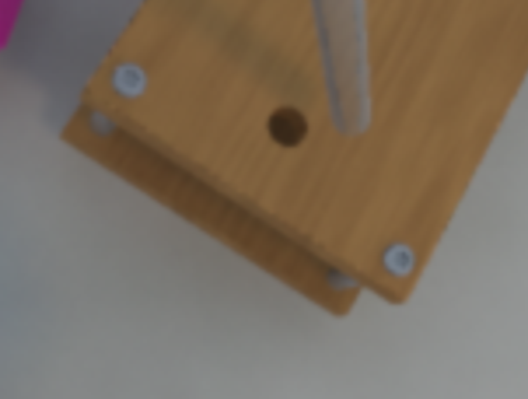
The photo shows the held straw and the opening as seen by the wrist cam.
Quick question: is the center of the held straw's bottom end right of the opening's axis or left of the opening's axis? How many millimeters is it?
right, 8 mm

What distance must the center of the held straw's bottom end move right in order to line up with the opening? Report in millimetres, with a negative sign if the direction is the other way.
-8

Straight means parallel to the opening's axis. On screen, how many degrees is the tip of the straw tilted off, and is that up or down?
1.9°, down

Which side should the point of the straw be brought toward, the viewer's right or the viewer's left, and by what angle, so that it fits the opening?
The viewer's left, 22.8°

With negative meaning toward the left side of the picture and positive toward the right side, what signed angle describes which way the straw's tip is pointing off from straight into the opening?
+22.8°
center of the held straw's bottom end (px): (351,117)
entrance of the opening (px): (287,126)
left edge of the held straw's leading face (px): (331,118)
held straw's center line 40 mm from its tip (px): (341,33)
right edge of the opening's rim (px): (307,128)
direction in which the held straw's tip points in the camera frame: [0.06, 0.20, 0.98]
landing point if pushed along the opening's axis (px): (332,130)
